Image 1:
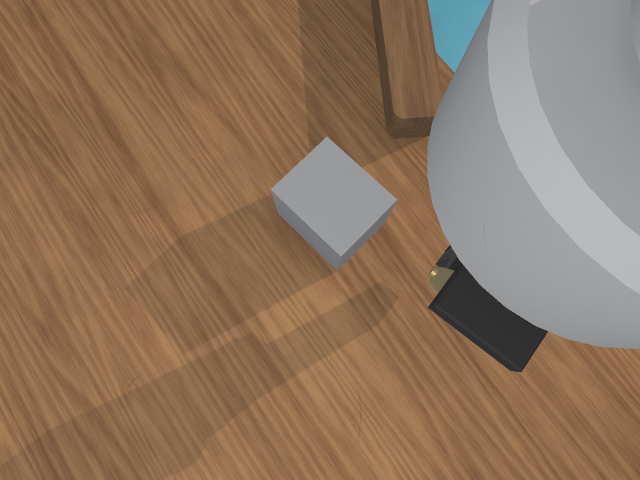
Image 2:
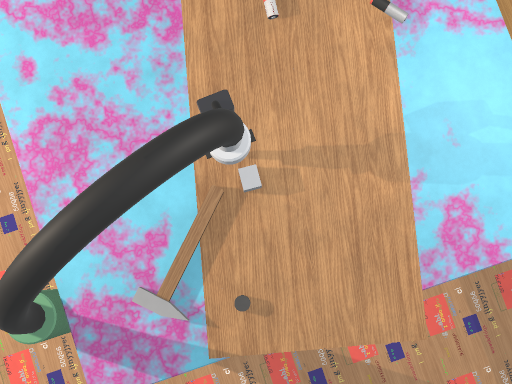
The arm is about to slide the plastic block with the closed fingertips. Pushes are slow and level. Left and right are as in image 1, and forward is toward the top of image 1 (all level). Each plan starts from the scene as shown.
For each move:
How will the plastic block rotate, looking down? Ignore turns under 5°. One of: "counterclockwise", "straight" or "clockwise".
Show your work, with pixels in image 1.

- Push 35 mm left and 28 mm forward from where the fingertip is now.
Center of mass: (332, 207)
Path: (455, 258) to (371, 196)
Looking along the push, its line passes 15 mm right of the center of mass.
Pushing on the right turns it counterclockwise.
Answer: counterclockwise

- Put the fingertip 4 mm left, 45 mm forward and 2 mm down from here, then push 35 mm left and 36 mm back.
Center of mass: (332, 207)
Path: (437, 161) to (361, 238)
Looking along the push, its line passes 18 mm left of the center of mass.
Pushing on the left turns it clockwise.
Answer: clockwise

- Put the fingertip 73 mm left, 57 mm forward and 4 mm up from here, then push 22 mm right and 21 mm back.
Center of mass: (332, 207)
Path: (284, 129) to (334, 174)
Looking along the push, its line passes 10 mm left of the center of mass.
Pushing on the left turns it clockwise.
Answer: clockwise

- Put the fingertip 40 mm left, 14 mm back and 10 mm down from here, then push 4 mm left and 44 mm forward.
Center of mass: (332, 207)
Path: (359, 294) to (348, 198)
Looking along the push, its line passes 8 mm right of the center of mass.
Pushing on the right turns it counterclockwise.
Answer: counterclockwise

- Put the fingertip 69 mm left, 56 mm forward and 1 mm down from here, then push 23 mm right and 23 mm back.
Center of mass: (332, 207)
Path: (292, 138) to (345, 186)
Looking along the push, its line passes 11 mm left of the center of mass.
Pushing on the left turns it clockwise.
Answer: clockwise

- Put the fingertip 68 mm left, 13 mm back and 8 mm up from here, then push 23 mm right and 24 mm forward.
Center of mass: (332, 207)
Path: (292, 286) to (350, 228)
Looking along the push, its line passes 13 mm right of the center of mass.
Pushing on the right turns it counterclockwise.
Answer: counterclockwise
